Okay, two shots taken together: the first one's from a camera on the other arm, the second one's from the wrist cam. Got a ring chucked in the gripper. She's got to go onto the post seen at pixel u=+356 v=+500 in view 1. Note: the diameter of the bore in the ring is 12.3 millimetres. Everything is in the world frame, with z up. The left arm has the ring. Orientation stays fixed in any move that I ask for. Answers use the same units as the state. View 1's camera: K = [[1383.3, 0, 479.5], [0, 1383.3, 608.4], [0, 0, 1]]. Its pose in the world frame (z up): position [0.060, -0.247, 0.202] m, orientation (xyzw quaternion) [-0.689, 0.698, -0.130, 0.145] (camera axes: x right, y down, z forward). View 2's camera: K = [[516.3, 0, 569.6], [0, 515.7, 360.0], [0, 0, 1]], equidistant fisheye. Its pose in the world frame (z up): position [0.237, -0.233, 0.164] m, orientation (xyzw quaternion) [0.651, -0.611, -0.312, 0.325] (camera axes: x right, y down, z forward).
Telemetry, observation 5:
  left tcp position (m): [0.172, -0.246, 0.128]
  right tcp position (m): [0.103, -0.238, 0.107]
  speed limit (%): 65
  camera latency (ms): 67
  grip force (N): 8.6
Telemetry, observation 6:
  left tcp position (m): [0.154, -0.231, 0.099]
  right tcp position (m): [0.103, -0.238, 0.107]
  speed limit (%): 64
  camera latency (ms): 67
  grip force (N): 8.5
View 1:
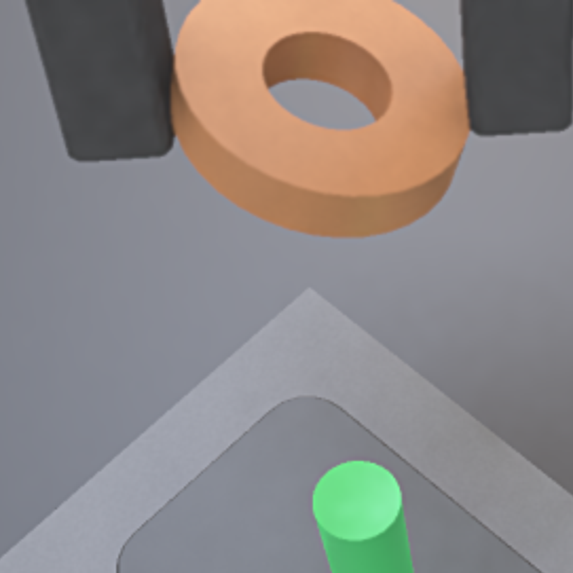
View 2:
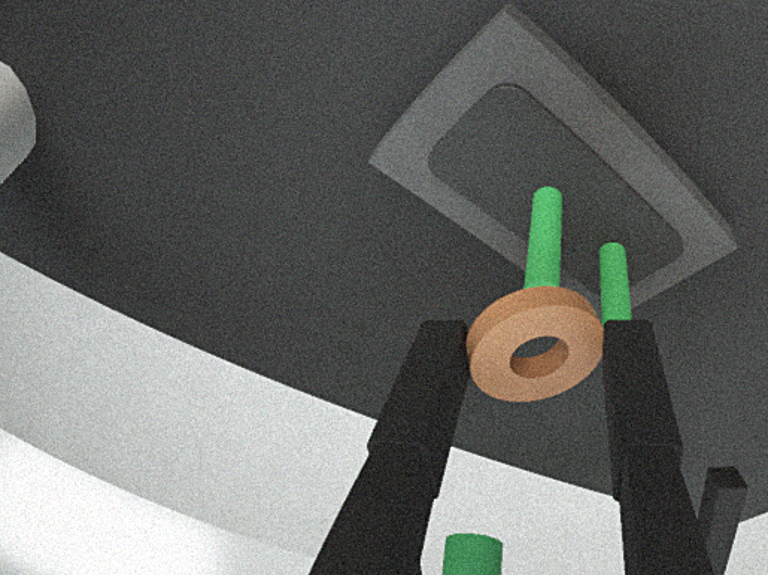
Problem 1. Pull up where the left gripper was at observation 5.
[0.172, -0.246, 0.128]

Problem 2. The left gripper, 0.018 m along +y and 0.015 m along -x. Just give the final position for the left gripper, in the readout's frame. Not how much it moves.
[0.139, -0.213, 0.099]

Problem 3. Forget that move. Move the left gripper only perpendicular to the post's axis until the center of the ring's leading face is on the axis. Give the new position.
[0.131, -0.232, 0.099]
